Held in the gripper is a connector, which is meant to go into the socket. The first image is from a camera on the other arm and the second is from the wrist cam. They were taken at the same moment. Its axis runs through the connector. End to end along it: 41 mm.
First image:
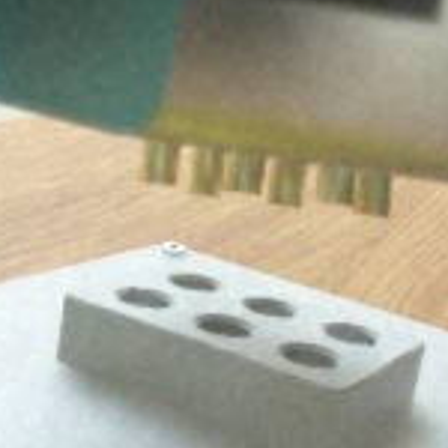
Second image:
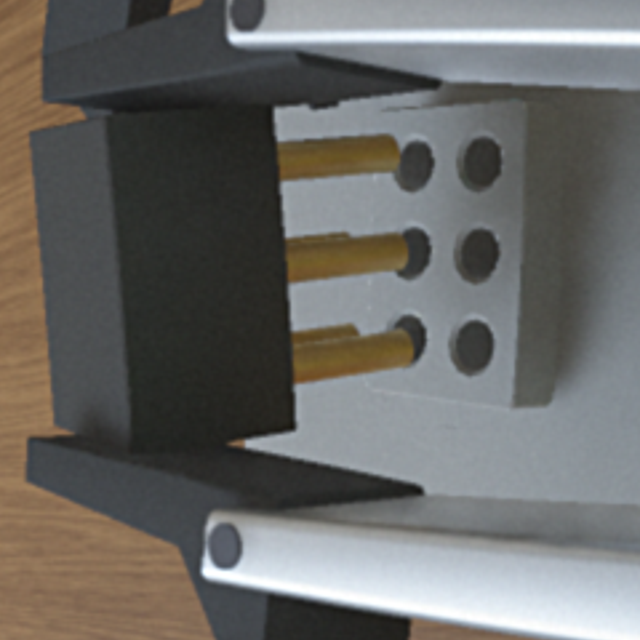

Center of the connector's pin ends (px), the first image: x=263, y=200
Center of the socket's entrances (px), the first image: x=249, y=315
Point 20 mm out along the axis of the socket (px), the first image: x=275, y=163
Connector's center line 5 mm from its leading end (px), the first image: x=269, y=160
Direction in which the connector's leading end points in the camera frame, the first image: [-0.15, 0.99, -0.04]
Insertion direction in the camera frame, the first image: [-0.17, 0.96, 0.24]
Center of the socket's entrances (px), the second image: x=442, y=251
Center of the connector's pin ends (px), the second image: x=370, y=250
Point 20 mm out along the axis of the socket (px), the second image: x=342, y=244
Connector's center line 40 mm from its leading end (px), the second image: x=82, y=283
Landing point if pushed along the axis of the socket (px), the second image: x=445, y=255
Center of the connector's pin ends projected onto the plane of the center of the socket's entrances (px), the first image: x=243, y=315
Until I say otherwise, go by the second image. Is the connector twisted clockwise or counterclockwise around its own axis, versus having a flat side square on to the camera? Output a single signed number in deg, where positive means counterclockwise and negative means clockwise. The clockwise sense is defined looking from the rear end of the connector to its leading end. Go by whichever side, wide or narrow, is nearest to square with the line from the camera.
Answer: -4.6
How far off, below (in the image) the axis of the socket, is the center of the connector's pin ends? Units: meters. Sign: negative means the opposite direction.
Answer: 0.0005
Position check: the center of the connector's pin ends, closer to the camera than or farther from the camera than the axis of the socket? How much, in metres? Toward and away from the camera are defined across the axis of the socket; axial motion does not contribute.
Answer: Closer, 0.0006 m
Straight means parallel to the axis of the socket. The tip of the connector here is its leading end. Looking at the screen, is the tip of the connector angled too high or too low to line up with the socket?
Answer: Too high
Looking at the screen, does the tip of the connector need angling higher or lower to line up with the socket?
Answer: Lower
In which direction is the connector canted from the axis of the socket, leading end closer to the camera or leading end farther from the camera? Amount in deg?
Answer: Closer, 13.3°
